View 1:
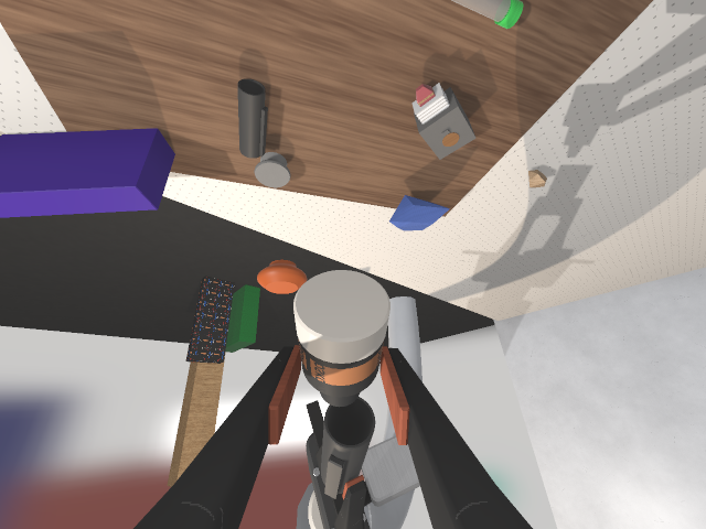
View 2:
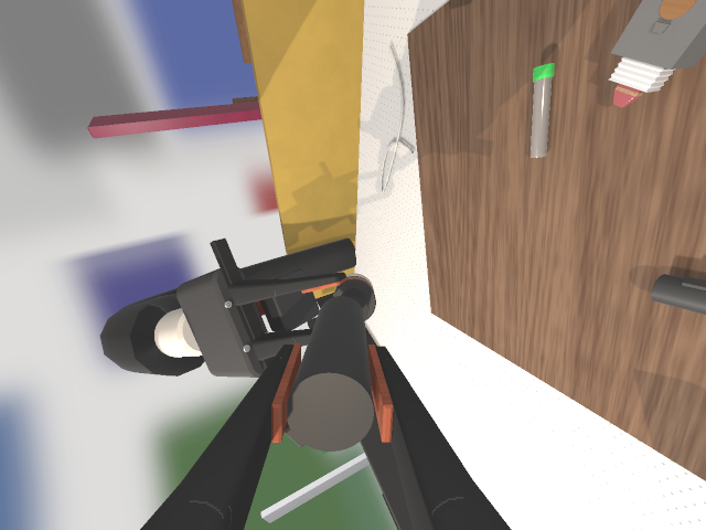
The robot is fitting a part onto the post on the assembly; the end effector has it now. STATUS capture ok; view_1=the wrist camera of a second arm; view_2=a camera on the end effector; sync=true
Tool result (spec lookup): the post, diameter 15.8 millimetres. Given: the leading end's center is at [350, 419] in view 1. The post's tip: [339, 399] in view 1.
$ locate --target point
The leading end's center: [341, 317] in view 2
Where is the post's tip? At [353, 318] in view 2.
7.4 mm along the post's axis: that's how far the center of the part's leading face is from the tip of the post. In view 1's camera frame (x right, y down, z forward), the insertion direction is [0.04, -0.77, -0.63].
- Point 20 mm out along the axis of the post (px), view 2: [352, 334]
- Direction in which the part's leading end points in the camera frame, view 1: [0.09, -0.77, -0.63]
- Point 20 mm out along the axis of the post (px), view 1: [339, 423]
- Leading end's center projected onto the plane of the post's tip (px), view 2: [342, 312]
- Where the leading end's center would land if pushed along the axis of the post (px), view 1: [350, 410]
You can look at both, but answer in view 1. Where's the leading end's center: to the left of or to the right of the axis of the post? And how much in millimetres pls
Right, 4.1 mm
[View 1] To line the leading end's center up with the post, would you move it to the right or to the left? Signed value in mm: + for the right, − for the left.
-4.1
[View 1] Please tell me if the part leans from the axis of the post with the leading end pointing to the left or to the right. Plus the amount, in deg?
Right, 3°
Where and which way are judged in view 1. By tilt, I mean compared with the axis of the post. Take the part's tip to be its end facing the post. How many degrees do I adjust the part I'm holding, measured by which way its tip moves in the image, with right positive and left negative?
-3°
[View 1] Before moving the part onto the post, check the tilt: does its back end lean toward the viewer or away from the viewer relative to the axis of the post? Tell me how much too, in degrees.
0°
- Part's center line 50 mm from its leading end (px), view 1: [341, 464]
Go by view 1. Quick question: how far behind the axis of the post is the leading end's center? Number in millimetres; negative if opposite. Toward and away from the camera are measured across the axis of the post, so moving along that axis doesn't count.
-3.6
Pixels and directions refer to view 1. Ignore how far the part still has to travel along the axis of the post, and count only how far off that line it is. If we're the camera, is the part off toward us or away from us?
toward us
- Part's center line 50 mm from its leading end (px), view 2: [332, 392]
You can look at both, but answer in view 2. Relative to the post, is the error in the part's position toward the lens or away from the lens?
Toward the lens
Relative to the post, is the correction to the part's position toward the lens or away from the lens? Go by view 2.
Away from the lens
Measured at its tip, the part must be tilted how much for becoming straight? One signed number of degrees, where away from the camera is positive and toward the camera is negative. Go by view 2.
+3°
